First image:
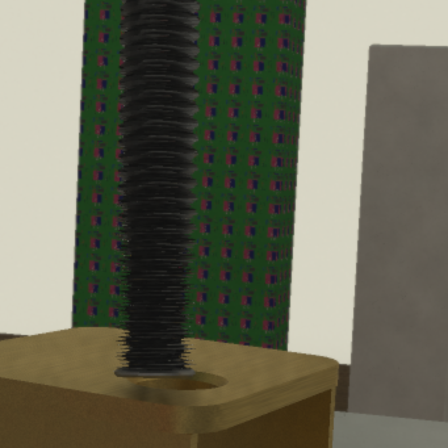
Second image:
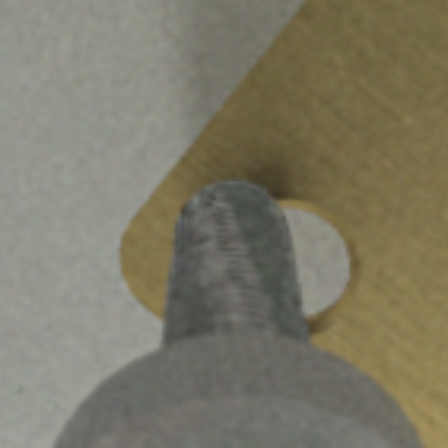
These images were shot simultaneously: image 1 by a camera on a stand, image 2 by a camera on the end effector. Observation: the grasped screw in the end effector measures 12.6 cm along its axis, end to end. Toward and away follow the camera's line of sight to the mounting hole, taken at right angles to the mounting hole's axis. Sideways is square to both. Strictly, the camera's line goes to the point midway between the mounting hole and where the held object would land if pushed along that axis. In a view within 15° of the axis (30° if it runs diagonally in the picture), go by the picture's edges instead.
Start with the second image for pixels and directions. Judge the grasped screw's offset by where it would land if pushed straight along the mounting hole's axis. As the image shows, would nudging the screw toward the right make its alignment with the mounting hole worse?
No
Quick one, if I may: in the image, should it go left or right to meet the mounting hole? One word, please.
right
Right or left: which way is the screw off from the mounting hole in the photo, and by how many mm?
Left, 11.4 mm
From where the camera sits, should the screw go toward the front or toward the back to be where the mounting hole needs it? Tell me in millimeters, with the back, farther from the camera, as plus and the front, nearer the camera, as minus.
+2.3 mm
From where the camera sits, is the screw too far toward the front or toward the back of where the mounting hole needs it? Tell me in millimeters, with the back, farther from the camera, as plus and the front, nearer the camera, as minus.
-2.3 mm
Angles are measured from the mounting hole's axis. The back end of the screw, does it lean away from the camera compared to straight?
No
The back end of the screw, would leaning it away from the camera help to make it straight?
Yes
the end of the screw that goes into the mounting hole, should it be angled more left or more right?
right
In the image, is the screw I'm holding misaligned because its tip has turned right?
No
